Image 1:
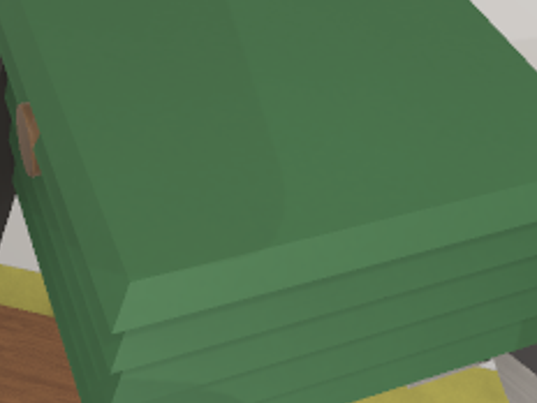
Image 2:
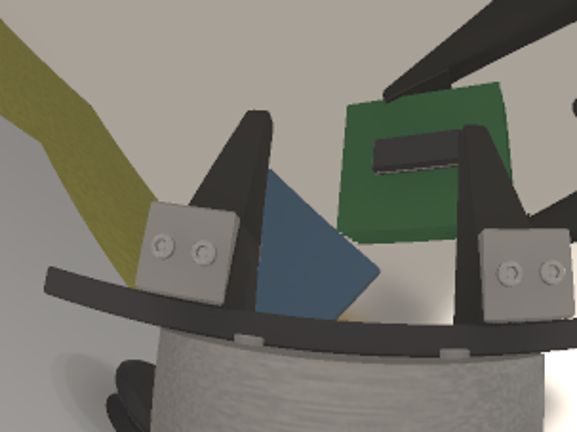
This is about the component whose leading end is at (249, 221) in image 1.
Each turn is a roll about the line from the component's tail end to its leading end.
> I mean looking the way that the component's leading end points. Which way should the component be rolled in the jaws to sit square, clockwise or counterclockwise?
Clockwise

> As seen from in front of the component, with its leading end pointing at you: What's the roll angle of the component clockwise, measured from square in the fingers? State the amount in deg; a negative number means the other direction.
23
